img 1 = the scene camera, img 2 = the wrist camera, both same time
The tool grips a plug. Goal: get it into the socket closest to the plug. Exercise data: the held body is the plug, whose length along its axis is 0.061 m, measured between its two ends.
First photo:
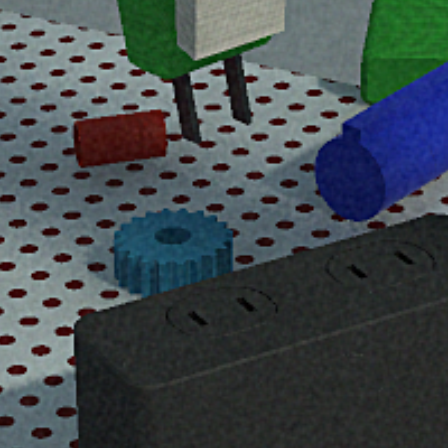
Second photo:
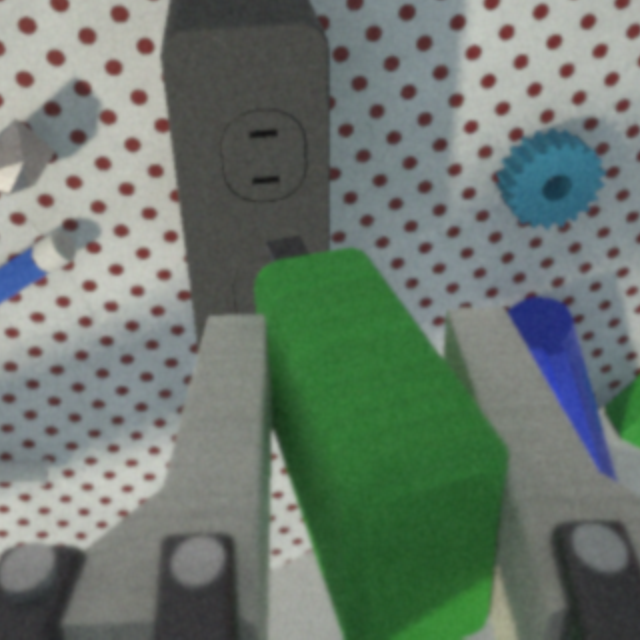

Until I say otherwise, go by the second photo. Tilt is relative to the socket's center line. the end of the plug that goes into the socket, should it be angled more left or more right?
right
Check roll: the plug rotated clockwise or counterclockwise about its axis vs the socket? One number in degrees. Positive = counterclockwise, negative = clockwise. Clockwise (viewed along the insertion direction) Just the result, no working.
0
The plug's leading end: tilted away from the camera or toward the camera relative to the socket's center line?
Away
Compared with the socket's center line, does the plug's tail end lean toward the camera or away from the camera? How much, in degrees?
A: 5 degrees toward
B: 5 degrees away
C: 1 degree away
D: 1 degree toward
A
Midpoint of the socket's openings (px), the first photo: (221, 311)
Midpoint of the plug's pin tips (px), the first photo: (217, 131)
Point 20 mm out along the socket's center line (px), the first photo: (221, 233)
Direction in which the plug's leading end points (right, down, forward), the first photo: [0.22, 0.83, 0.51]
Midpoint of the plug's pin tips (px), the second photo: (283, 271)
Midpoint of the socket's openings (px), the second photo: (264, 157)
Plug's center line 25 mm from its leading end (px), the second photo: (326, 357)
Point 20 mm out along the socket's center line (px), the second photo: (271, 201)
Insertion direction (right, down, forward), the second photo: [-0.12, -0.48, 0.87]
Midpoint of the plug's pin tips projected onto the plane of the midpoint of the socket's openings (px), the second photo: (265, 154)
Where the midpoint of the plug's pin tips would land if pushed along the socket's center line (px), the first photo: (218, 311)
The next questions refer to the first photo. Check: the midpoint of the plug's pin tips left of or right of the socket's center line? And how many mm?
1 mm left
